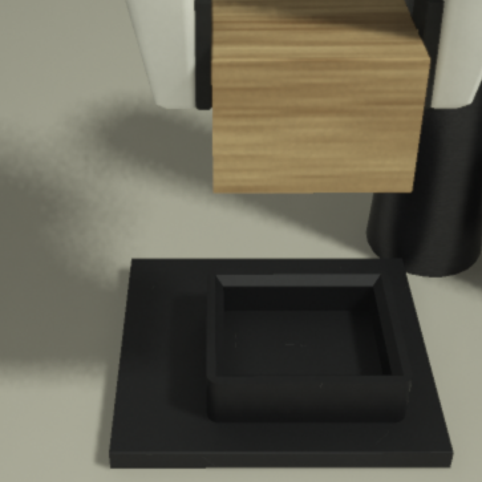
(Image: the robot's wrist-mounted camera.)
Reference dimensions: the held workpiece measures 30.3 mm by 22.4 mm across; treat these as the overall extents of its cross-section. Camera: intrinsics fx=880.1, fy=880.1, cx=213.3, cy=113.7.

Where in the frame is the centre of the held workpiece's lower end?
(305, 151)
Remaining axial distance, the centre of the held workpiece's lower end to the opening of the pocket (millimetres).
47 mm
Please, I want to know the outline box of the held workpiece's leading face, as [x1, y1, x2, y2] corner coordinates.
[213, 114, 411, 194]
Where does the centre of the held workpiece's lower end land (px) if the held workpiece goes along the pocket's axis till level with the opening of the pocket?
(292, 352)
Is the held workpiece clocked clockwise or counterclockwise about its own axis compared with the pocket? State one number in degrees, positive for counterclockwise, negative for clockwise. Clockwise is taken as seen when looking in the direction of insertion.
0
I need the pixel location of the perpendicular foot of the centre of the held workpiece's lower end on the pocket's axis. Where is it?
(317, 124)
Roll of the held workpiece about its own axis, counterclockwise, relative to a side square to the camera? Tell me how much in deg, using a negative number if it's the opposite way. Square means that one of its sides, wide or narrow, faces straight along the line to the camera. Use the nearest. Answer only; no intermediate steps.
7
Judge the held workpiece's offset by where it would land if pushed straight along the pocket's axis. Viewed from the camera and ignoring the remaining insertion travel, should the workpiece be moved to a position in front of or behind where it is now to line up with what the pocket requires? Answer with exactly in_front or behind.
behind
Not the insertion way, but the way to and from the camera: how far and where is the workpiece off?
8 mm too close to the camera
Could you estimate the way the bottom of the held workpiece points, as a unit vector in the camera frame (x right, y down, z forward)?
[0.01, 0.85, 0.53]
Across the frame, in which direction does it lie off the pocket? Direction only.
left
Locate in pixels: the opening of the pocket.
(303, 321)
